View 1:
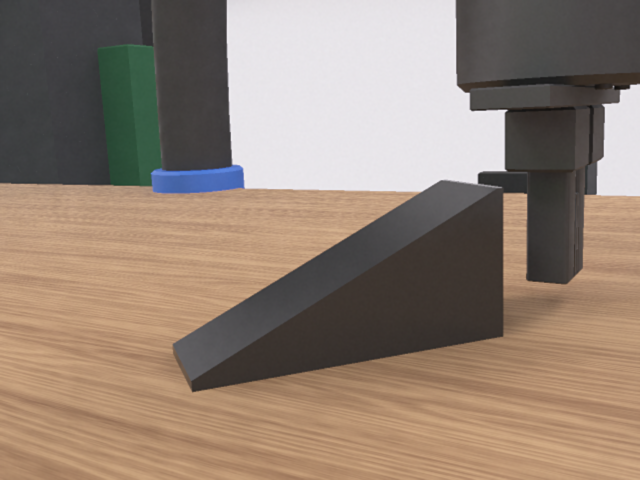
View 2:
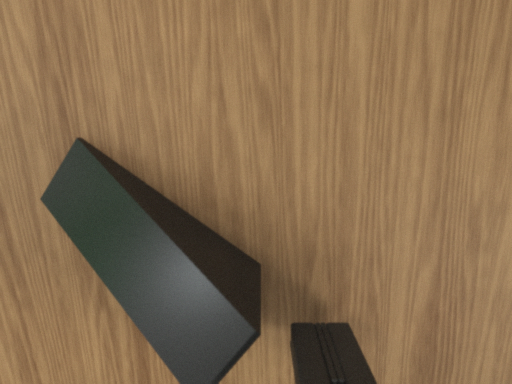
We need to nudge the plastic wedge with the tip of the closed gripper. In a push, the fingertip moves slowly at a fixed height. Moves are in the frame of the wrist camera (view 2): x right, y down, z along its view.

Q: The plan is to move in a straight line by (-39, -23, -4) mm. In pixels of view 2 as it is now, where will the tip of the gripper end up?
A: (228, 285)

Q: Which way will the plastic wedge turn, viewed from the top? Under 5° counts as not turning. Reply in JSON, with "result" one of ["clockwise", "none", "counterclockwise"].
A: {"result": "none"}
